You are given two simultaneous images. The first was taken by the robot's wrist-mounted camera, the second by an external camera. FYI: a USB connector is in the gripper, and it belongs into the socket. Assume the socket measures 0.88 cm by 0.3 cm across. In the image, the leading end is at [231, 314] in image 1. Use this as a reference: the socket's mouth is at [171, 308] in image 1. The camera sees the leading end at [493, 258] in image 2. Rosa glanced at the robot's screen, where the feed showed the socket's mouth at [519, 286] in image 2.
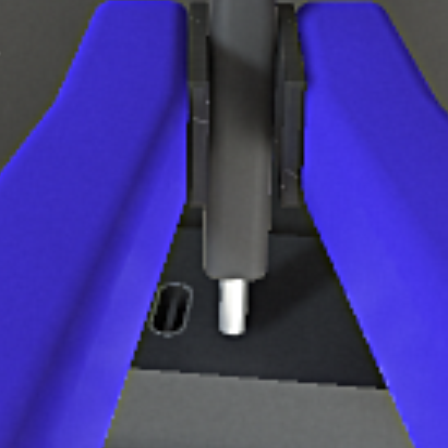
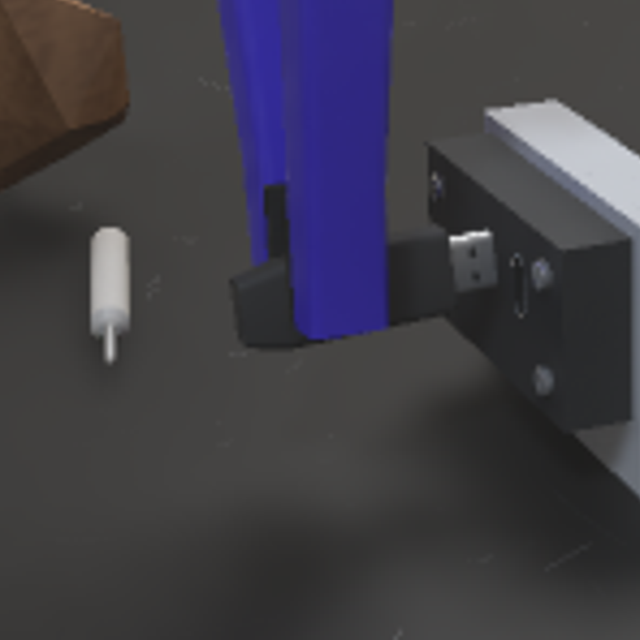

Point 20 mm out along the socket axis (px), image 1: [172, 129]
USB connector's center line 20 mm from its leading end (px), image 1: [238, 127]
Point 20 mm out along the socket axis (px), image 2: [384, 308]
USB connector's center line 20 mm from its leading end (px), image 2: [359, 286]
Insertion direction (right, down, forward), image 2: [0.95, -0.13, 0.28]
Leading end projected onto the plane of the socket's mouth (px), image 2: [501, 256]
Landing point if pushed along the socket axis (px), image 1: [231, 325]
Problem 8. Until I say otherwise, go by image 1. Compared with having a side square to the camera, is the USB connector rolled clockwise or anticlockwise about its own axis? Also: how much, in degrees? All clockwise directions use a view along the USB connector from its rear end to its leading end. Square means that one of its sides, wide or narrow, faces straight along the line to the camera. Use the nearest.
2 degrees anticlockwise
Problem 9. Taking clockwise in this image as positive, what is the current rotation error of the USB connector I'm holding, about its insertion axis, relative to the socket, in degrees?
-7°
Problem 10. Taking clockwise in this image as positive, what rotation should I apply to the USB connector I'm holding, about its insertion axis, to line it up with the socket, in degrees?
+7°
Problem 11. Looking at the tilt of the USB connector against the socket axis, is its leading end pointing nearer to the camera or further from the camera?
Nearer
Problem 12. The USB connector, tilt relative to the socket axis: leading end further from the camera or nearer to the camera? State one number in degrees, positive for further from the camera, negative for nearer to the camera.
-3
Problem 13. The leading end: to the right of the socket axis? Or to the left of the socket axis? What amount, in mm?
6.0 mm right
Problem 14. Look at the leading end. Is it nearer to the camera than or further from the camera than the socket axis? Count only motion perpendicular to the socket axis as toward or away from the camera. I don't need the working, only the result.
Nearer
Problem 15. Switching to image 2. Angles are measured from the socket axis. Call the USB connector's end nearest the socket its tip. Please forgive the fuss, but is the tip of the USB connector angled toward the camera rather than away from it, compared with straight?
Yes
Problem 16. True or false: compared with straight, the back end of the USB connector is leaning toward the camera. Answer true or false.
false
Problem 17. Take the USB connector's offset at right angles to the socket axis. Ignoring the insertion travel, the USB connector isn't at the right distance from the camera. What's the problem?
It's too far from the camera.
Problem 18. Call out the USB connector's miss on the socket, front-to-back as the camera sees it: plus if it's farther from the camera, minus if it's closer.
+4.9 mm
